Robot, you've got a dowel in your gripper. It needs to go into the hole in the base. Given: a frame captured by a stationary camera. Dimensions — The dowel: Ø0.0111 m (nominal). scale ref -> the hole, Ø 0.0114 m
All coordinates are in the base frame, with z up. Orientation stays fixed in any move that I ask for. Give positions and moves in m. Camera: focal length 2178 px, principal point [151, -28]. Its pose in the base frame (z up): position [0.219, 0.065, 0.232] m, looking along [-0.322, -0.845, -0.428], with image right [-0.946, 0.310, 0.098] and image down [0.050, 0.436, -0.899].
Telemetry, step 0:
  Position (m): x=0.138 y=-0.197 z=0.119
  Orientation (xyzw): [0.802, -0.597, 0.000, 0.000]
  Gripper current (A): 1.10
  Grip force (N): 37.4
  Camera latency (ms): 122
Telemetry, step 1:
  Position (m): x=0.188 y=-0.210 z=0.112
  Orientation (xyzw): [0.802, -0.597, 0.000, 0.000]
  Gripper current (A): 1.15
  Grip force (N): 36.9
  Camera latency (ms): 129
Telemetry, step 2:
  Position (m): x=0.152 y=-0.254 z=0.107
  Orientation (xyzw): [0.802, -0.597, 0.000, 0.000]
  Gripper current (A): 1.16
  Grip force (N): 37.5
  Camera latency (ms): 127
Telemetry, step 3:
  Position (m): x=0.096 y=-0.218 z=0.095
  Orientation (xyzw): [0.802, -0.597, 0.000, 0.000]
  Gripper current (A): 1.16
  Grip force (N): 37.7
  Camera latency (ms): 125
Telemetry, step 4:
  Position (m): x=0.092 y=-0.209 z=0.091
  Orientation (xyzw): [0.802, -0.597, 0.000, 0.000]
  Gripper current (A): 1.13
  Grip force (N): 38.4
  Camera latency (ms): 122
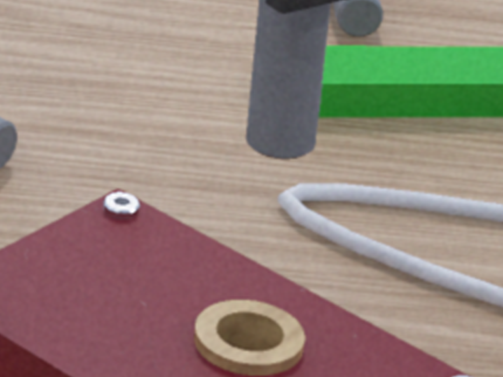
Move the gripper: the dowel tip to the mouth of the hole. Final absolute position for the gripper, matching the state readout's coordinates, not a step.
x=0.093 y=-0.209 z=0.055

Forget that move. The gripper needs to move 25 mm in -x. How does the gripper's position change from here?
x=-0.025 y=0.000 z=0.000
